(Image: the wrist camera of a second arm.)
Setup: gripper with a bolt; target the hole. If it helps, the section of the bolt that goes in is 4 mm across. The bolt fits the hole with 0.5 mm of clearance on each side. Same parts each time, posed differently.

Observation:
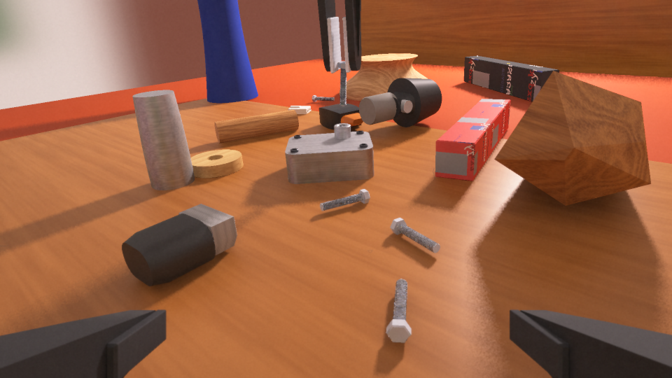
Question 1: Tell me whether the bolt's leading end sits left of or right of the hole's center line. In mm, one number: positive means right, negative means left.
1
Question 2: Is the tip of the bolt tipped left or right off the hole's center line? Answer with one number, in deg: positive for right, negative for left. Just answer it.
-5
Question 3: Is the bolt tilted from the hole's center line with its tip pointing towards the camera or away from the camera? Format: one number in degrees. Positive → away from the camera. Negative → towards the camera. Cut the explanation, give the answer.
3
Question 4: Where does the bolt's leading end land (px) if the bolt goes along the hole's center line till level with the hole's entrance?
(344, 124)
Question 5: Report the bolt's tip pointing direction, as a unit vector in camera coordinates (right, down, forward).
[-0.01, 0.90, 0.44]
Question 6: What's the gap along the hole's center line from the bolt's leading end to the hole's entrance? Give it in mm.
12 mm

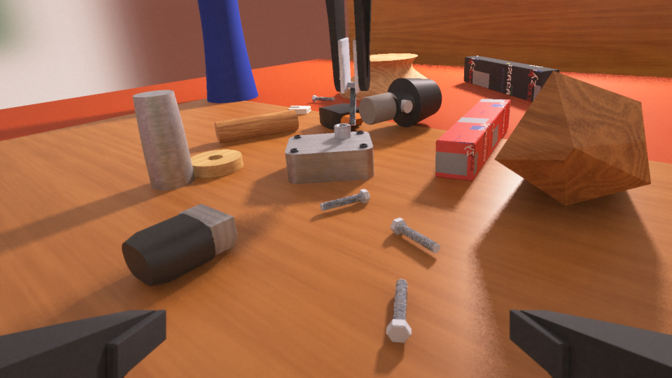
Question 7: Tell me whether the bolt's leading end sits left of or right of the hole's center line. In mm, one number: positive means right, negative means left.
6
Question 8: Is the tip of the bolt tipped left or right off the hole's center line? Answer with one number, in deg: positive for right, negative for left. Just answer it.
-4
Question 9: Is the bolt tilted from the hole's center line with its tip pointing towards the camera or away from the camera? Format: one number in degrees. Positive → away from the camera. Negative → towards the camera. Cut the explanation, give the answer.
-3
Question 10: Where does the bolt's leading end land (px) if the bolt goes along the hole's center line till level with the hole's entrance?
(352, 125)
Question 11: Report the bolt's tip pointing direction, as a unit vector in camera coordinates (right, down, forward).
[-0.01, 0.94, 0.33]
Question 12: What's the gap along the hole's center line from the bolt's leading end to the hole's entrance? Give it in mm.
0 mm

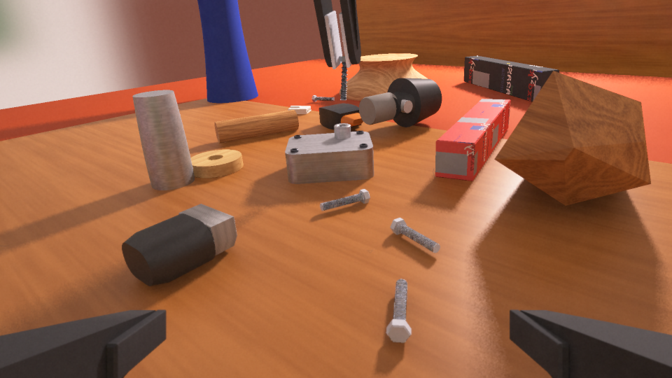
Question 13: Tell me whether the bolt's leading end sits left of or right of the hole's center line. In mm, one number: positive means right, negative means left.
2
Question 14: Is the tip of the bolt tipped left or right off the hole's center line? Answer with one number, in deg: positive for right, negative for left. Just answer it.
-6
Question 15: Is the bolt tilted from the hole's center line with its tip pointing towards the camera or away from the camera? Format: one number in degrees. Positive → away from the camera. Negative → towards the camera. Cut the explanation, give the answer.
-5
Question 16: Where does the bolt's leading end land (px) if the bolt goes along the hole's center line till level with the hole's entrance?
(344, 124)
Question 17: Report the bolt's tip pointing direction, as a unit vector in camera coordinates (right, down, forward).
[-0.03, 0.95, 0.30]
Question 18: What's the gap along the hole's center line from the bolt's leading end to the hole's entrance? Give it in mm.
15 mm

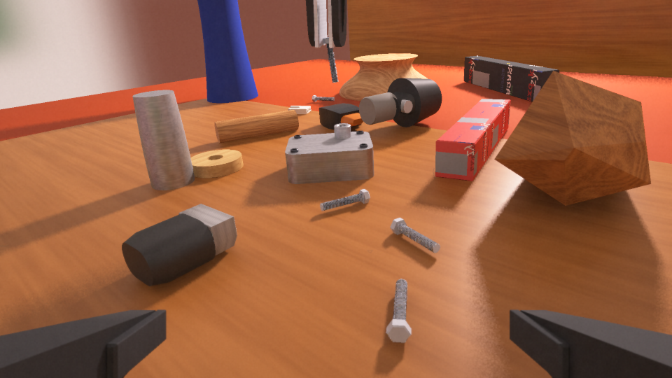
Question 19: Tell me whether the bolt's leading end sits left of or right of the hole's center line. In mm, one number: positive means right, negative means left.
-2
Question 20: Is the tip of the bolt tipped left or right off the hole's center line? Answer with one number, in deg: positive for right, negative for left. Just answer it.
5
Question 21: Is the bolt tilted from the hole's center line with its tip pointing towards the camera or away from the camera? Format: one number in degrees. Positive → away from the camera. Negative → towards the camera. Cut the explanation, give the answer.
-1
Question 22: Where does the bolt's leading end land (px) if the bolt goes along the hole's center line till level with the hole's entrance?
(338, 125)
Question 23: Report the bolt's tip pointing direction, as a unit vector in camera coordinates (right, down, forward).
[0.16, 0.92, 0.36]
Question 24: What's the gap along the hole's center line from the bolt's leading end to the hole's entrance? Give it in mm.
26 mm

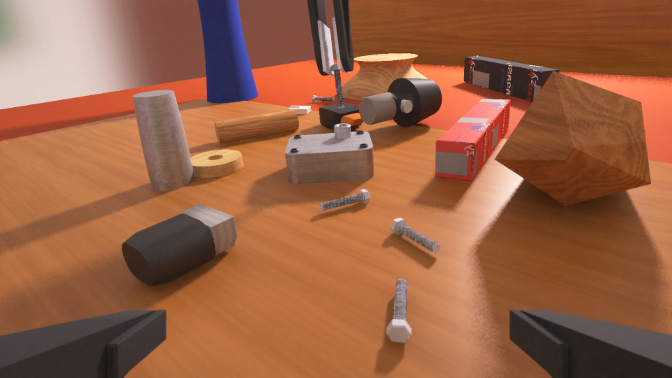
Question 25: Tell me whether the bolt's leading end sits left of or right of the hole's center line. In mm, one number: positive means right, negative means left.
0
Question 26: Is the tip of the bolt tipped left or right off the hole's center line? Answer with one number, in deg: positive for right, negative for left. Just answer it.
3
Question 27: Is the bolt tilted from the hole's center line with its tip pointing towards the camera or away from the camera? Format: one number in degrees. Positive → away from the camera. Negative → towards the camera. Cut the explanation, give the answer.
-18
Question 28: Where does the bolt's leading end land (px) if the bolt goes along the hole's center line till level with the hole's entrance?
(342, 125)
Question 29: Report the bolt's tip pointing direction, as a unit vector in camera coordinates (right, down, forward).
[0.12, 0.99, 0.08]
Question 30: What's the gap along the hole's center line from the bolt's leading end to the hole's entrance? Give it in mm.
11 mm

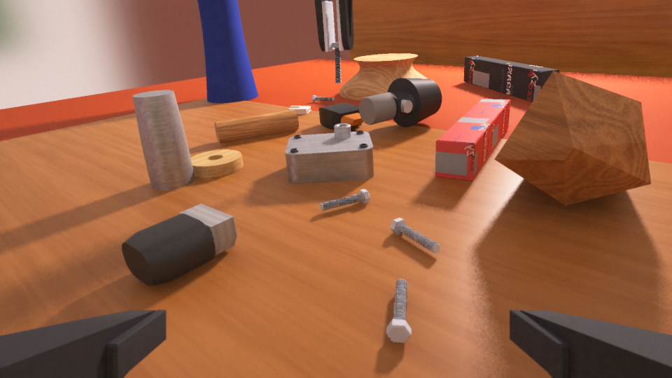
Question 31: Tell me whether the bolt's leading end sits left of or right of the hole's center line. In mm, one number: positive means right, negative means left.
-1
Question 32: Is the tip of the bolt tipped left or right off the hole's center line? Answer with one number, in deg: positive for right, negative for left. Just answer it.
-2
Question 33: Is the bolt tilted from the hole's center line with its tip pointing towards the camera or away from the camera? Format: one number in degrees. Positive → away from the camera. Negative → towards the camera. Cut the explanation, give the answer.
-1
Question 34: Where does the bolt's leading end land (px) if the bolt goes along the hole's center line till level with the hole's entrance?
(340, 114)
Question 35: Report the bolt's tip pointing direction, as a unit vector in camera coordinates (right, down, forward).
[0.02, 0.93, 0.37]
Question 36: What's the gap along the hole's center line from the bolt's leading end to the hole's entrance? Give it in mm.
21 mm

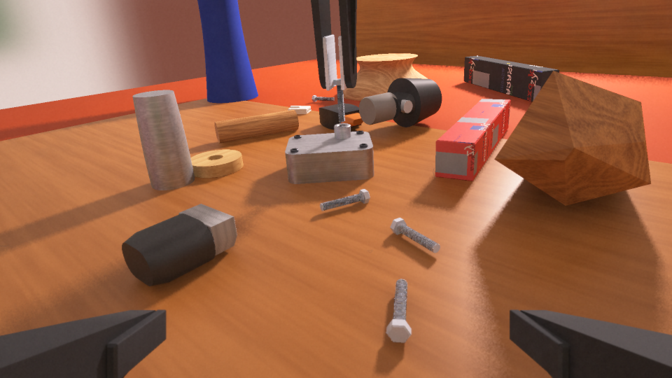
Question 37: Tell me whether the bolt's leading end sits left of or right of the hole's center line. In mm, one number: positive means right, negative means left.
0
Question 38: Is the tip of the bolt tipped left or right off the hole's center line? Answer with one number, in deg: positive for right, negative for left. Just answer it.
0
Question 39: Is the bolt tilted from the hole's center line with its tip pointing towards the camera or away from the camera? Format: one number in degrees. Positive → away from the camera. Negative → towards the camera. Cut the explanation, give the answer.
0
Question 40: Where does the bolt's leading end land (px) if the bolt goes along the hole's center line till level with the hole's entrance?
(342, 125)
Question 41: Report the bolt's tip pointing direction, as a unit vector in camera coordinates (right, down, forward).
[0.06, 0.92, 0.38]
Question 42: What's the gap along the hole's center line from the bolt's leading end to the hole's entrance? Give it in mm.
2 mm

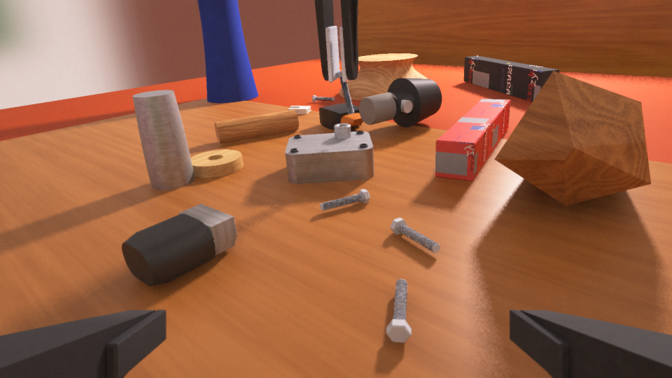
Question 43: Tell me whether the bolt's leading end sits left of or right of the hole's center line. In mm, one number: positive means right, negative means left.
6
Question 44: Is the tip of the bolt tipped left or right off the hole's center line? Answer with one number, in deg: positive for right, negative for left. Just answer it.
11
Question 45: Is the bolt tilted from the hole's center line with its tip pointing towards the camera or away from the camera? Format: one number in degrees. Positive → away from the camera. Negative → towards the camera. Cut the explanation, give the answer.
-3
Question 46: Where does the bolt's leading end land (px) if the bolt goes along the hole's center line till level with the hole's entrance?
(352, 126)
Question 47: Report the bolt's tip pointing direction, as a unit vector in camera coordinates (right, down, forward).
[0.25, 0.91, 0.32]
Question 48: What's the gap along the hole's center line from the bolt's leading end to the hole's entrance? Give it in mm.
8 mm
